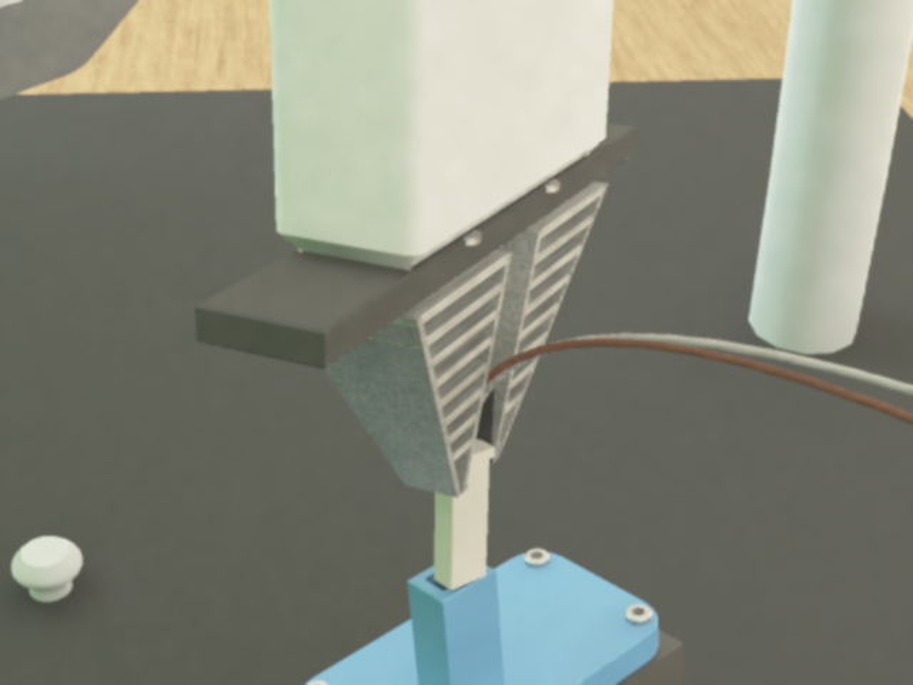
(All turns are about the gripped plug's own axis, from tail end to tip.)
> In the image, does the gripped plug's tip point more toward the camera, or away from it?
Away
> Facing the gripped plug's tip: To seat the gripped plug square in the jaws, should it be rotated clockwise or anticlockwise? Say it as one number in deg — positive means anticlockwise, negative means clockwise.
-24
